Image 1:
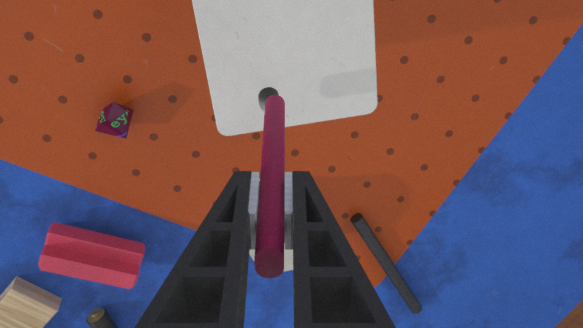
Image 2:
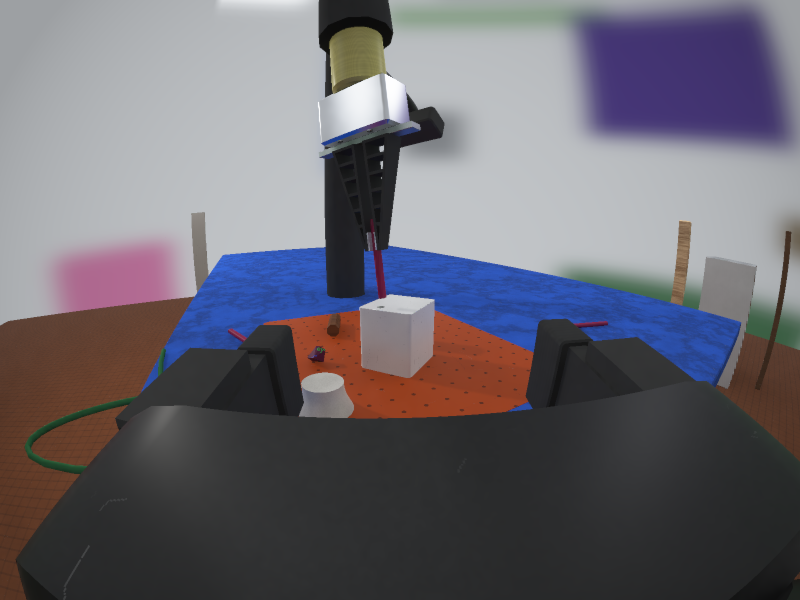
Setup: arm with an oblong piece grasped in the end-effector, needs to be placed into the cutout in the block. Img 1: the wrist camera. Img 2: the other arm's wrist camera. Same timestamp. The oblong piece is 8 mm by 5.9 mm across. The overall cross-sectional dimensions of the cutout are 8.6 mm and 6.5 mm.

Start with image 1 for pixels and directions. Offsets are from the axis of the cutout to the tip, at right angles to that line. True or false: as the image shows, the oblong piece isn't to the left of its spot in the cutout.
True

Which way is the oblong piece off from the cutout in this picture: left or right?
right

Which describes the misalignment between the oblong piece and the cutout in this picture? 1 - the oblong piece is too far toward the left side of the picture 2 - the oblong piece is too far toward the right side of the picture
2

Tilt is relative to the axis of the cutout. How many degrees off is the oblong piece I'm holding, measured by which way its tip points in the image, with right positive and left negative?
7°

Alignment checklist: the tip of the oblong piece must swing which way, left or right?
left

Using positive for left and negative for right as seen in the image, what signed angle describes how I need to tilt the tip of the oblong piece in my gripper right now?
7°

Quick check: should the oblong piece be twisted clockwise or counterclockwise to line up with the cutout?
counterclockwise

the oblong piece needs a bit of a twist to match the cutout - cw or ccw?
ccw

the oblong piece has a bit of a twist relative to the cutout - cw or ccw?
cw

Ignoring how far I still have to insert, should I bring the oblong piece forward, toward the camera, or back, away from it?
I should bring it back.

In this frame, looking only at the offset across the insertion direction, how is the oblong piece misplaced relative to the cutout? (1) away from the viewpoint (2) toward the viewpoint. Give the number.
2

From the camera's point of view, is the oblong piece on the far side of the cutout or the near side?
The near side
